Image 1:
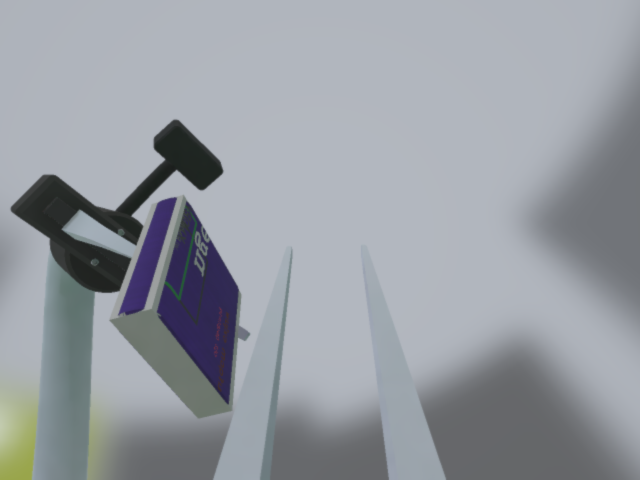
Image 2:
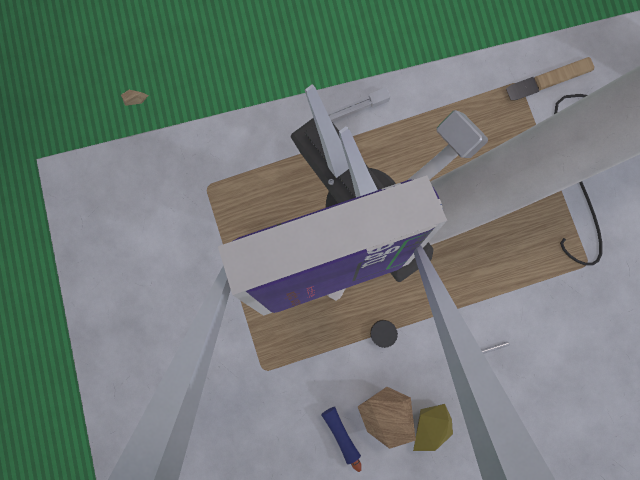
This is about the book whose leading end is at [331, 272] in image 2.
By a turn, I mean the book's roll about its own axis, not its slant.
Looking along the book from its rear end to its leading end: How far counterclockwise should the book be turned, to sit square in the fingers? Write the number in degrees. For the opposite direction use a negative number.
-19
